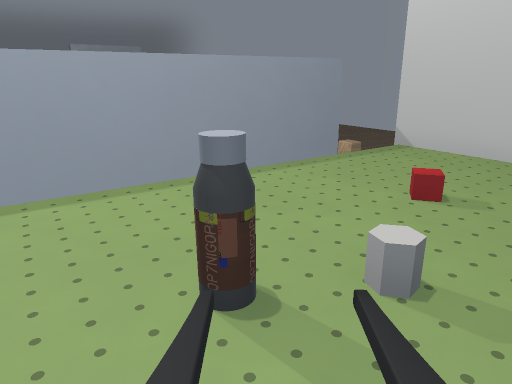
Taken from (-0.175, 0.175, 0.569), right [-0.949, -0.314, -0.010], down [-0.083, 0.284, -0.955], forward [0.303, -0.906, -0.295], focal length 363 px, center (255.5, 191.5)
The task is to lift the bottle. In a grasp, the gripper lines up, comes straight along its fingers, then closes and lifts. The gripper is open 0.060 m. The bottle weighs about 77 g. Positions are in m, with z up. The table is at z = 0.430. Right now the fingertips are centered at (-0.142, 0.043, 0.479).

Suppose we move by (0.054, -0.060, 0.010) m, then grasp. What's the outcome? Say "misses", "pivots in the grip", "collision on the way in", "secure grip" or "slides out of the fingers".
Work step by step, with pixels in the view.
Open fingertips: (174, 215) and (271, 214)
Their height above the table: 0.060 m
Way in: clear.
The fingers overlap it by 0.014 m from their tips.
Width at the pads: 0.036 m
Once gripped, the pads press on it about 15° from head-on.
Weight: about 77 g
Center of mass: (225, 226)
The pads can hold that.
Answer: secure grip
